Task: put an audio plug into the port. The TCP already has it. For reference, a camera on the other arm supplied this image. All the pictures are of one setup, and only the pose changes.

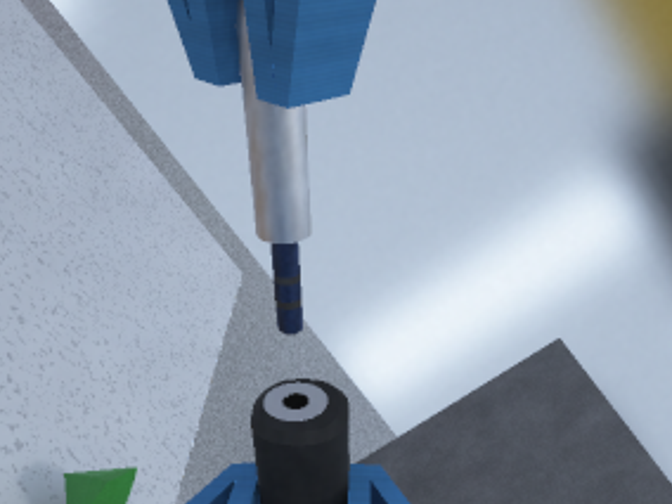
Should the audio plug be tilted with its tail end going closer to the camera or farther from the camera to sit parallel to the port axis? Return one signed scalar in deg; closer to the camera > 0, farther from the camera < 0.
0.0

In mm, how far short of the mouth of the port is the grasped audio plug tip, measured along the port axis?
12.0 mm

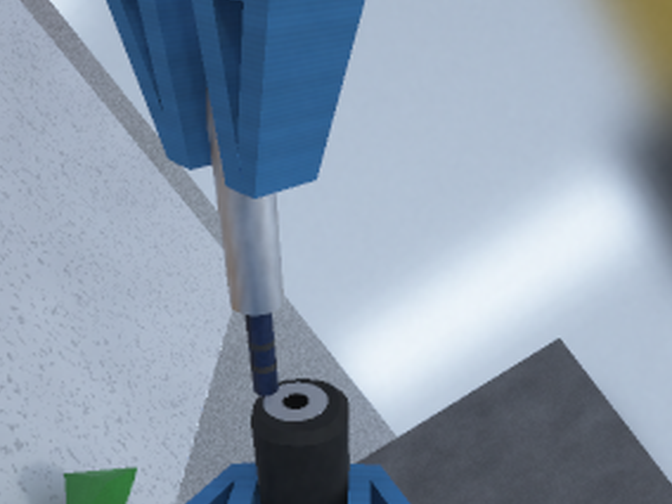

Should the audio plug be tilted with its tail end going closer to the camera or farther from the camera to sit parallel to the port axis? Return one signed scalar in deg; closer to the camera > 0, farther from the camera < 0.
0.0

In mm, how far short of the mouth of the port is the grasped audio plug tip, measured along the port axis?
4.3 mm

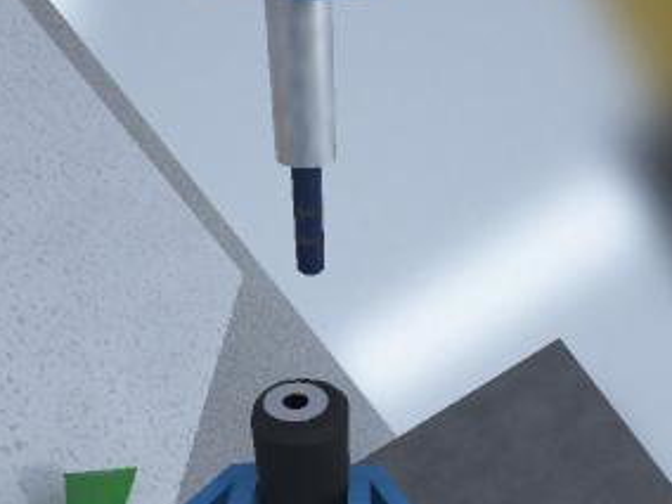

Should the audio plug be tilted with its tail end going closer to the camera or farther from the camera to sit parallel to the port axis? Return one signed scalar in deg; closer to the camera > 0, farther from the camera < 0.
0.0

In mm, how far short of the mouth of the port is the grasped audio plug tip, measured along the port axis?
21.5 mm
